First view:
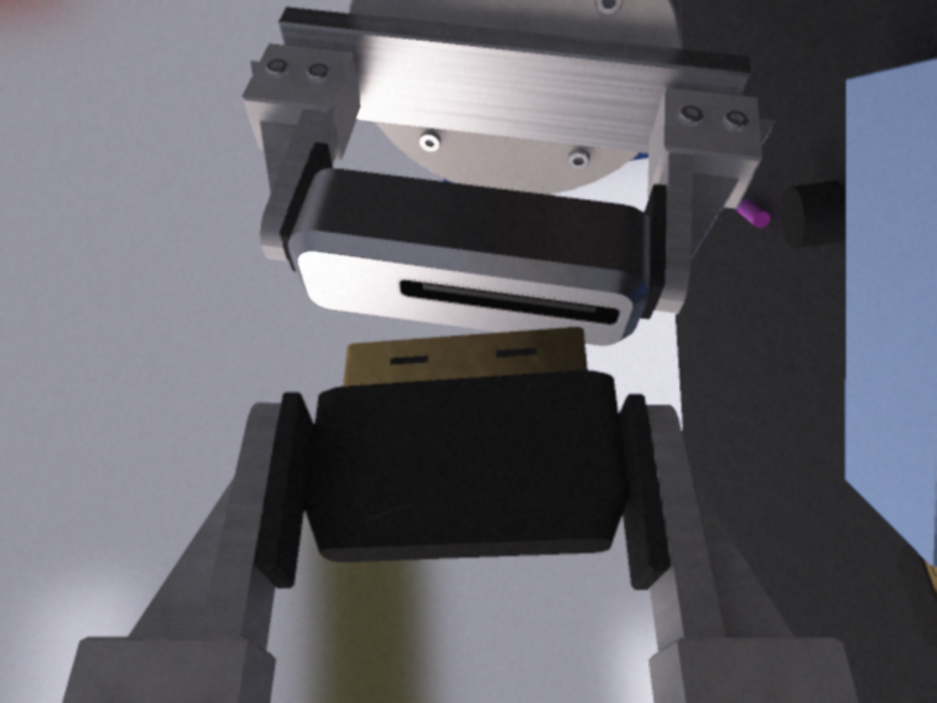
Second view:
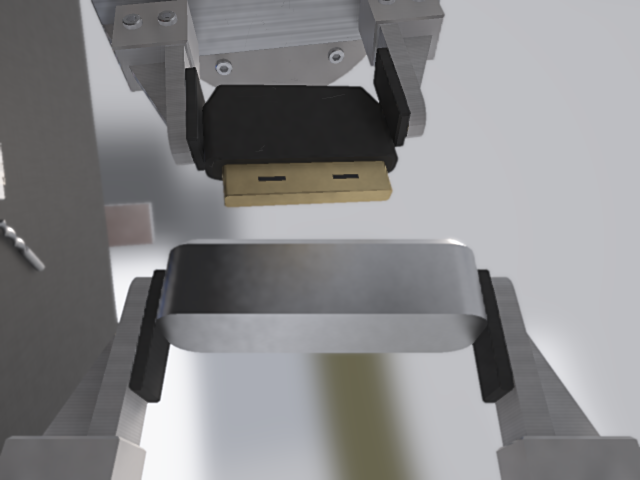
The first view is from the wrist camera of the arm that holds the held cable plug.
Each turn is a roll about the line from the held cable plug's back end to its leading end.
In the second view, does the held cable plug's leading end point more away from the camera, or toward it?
toward
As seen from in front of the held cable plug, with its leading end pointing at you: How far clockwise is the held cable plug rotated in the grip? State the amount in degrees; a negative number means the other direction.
8
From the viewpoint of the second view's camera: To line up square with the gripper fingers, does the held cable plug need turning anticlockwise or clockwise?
anticlockwise
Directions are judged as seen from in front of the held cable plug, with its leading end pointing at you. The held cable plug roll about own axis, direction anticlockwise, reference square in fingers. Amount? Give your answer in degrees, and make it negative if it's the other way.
-8
